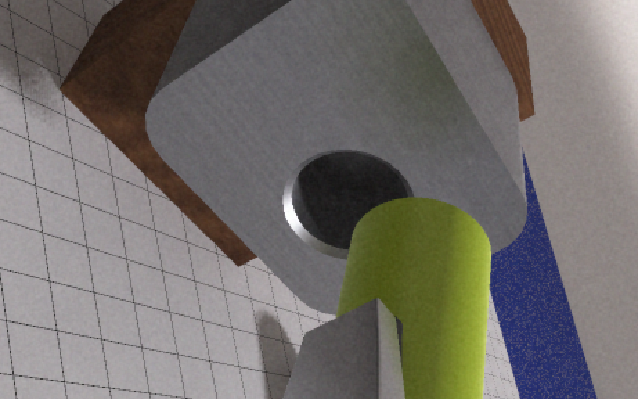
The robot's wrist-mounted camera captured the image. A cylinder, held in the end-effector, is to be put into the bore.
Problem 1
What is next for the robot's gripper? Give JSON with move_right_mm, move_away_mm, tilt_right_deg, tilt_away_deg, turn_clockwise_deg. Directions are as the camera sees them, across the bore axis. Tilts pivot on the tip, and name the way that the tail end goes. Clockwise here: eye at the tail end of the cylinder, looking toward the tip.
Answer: {"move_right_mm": -15.3, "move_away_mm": 15.1, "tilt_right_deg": 3, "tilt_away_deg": -5, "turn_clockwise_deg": 0}
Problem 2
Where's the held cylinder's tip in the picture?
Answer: (420,253)
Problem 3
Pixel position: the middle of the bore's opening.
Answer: (349,208)
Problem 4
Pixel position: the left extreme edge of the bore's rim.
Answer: (290,201)
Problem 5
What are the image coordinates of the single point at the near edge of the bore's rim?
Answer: (352,157)
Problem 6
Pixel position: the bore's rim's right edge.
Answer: (408,215)
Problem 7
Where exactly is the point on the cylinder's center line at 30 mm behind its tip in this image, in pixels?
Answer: (404,381)
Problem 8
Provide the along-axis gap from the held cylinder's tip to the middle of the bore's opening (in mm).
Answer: 31 mm
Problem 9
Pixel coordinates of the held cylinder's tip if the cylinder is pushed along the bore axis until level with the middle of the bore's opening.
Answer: (425,157)
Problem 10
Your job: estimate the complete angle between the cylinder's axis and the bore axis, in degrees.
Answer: 6°
